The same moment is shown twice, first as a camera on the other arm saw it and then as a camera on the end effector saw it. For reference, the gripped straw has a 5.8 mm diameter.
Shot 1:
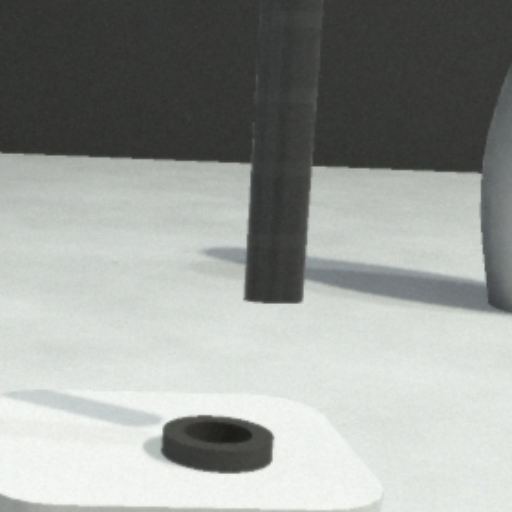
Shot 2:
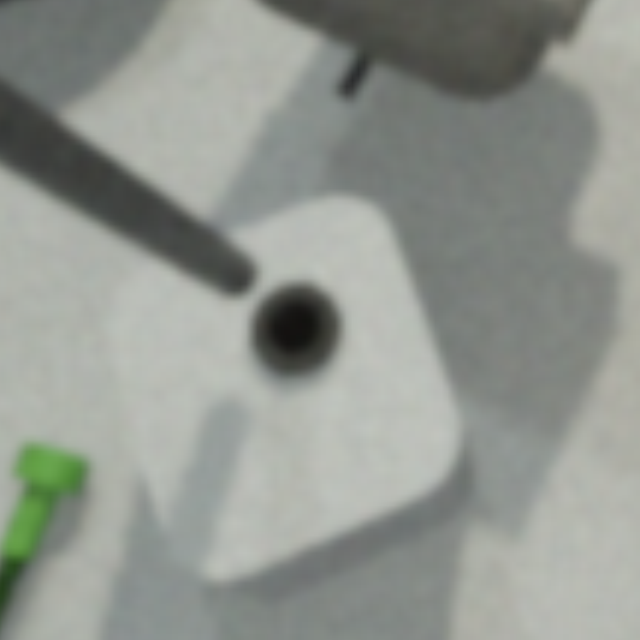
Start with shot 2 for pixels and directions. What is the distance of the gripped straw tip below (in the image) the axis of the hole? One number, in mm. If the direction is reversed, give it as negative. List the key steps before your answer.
Tip at (234,274), hole at (294,326)
Gap along the axis ≈ 12.9 mm
Pushed straight in, it lands at (252,299)
Its miss has a component of 26.3 px toward the top of the picture
Scale that way ≈ 8.42 px/mm
Offset = 26.3 / 8.42 = 3.1 mm
Answer: -3.1

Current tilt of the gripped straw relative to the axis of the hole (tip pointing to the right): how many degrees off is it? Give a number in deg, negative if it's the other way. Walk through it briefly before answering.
Tip at (234,274)
50 mm back along its center line: (78,173)
If it were straight, that would be at (138,144)
The difference has a component of 56.1 px to the left
At about 11.57 px/mm, that's 56.1 / 11.57 = 4.8 mm
Its back end leans asin(4.8 / 50) = 6° that way, so its tip points to the right
Answer: +6

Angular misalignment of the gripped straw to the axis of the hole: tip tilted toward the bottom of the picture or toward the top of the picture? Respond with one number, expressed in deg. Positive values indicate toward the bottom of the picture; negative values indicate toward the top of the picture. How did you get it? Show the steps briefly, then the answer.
Tip at (234,274)
50 mm back along its center line: (78,173)
If it were straight, that would be at (138,144)
The difference has a component of 31.1 px toward the bottom of the picture
At about 11.13 px/mm, that's 31.1 / 11.13 = 2.8 mm
Its back end leans asin(2.8 / 50) = 3° that way, so its tip points toward the top of the picture
Answer: -3

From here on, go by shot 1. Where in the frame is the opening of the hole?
(218,432)

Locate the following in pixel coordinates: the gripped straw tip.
(273,300)

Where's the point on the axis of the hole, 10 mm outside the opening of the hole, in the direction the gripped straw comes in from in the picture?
(226,336)

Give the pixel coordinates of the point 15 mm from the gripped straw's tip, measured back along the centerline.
(282,147)

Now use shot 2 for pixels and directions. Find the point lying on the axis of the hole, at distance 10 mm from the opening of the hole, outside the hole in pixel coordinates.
(282,308)

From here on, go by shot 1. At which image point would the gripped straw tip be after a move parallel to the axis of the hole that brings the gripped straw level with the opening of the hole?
(260,422)
